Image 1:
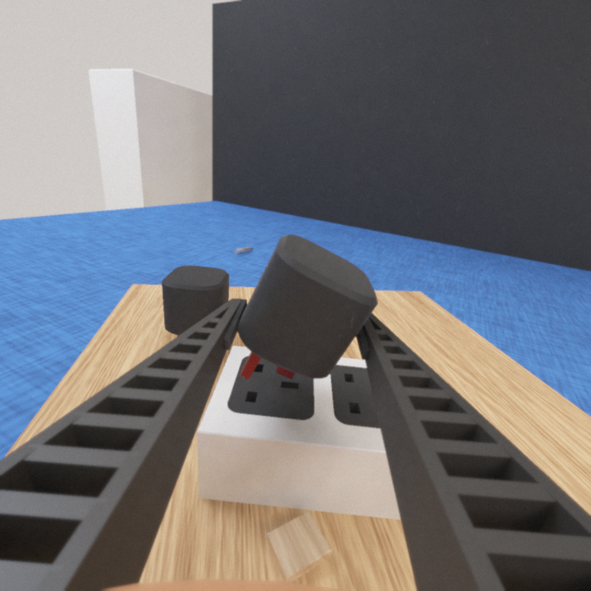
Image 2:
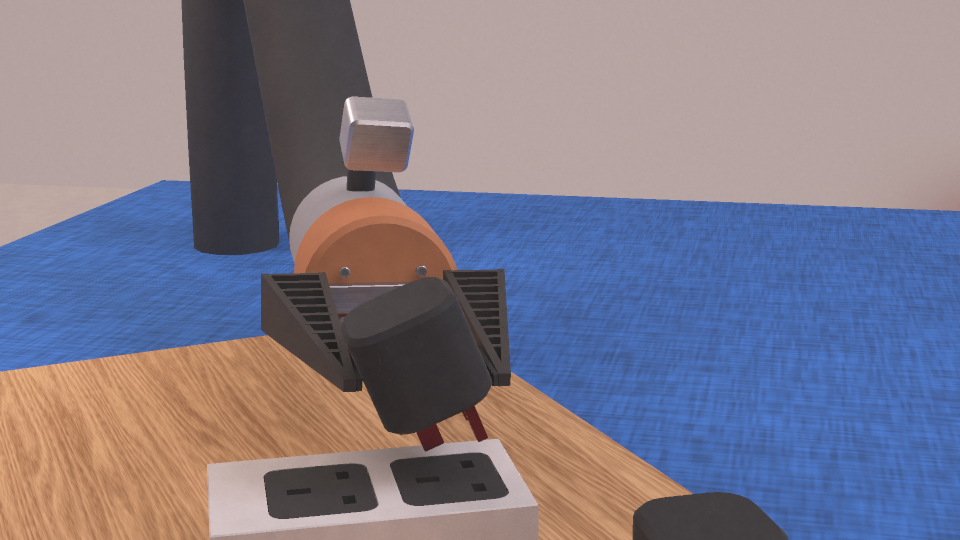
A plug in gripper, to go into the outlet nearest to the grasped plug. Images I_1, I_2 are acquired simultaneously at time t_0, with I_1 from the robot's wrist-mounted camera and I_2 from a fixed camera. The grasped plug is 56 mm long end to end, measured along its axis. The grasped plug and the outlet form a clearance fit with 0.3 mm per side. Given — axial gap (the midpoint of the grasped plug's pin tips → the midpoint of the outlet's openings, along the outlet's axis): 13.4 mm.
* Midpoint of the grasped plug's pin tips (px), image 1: [268, 367]
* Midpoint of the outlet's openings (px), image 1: [274, 383]
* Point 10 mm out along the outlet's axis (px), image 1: [276, 366]
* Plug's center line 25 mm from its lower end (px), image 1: [293, 324]
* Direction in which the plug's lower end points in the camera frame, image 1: [-0.46, 0.81, 0.36]
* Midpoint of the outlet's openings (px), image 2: [447, 477]
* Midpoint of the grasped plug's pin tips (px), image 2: [452, 437]
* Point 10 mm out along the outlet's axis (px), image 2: [447, 452]
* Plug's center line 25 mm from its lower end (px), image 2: [427, 380]
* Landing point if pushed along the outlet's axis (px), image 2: [452, 471]
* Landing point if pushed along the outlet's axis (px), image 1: [267, 390]

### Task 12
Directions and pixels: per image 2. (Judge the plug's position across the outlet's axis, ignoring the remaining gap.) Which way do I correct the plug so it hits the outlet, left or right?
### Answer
left

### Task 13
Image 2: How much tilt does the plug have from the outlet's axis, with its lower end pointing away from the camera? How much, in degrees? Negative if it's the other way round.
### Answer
4

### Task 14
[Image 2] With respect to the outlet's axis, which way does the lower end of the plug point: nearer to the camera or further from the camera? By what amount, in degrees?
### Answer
4 deg further

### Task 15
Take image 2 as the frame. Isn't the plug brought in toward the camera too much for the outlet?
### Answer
No
